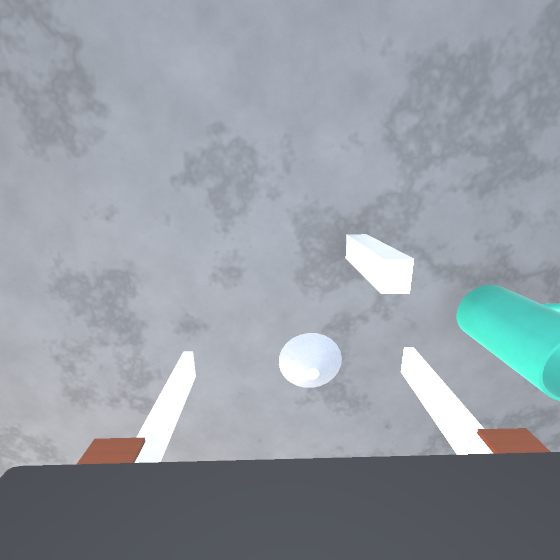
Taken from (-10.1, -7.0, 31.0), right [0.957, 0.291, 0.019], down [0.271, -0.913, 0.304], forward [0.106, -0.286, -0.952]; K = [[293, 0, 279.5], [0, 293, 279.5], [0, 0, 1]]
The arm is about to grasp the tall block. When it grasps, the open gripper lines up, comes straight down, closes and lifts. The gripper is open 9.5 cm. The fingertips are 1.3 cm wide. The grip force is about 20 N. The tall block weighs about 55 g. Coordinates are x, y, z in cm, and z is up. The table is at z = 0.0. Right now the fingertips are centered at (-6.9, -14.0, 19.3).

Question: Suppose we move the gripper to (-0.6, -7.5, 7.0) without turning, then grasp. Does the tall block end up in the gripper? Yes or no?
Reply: No

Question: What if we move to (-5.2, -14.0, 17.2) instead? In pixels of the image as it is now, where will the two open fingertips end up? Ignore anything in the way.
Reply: (236, 347) and (413, 343)

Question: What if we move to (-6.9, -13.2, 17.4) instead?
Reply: (208, 327) and (392, 324)

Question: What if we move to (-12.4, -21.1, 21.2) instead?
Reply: (29, 489) and (242, 484)

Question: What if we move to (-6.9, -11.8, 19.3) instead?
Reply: (205, 321) and (421, 317)

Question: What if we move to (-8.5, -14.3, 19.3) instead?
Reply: (159, 359) and (367, 355)

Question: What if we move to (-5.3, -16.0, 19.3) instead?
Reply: (218, 404) and (413, 399)

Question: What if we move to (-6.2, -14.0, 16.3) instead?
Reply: (220, 335) and (390, 331)

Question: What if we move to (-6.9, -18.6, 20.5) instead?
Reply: (167, 460) and (371, 455)
